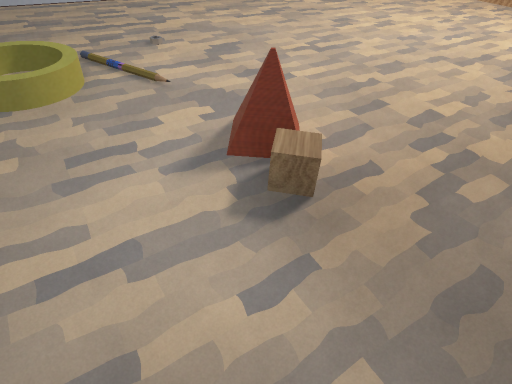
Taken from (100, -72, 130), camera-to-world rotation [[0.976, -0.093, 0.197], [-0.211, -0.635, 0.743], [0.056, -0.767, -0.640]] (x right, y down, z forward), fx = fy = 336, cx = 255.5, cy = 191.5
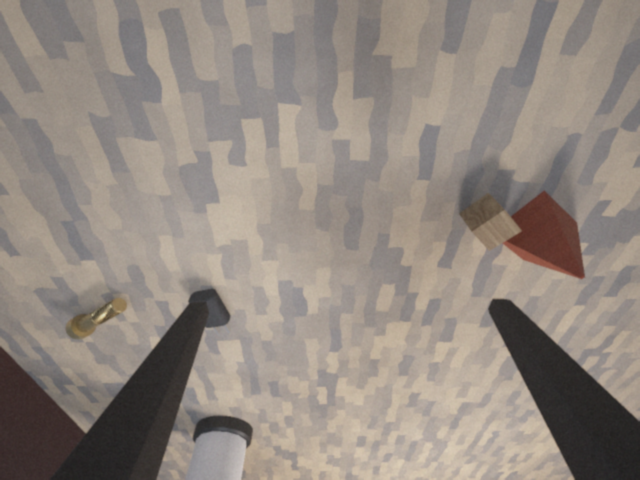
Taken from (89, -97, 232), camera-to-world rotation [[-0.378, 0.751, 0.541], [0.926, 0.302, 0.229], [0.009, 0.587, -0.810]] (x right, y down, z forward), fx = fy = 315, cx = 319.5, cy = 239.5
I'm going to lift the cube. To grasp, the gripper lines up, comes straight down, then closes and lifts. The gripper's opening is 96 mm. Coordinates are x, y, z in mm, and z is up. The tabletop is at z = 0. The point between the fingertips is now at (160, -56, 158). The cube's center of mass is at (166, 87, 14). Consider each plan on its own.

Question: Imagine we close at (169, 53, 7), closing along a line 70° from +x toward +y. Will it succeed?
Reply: No.

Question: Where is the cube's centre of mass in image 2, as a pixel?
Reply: (488, 221)

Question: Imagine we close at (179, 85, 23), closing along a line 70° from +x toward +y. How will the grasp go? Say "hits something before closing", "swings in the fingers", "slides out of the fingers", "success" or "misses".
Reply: success

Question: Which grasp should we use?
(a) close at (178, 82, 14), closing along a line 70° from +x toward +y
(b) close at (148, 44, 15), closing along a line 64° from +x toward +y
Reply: (a)

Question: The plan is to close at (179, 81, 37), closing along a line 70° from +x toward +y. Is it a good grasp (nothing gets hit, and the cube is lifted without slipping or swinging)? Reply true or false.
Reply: false

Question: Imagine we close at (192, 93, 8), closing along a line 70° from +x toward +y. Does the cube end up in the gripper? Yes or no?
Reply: No

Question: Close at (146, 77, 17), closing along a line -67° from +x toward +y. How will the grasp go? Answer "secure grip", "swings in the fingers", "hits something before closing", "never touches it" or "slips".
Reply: slips

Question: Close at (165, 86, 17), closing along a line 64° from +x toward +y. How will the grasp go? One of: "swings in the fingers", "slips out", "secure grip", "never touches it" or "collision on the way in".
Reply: secure grip
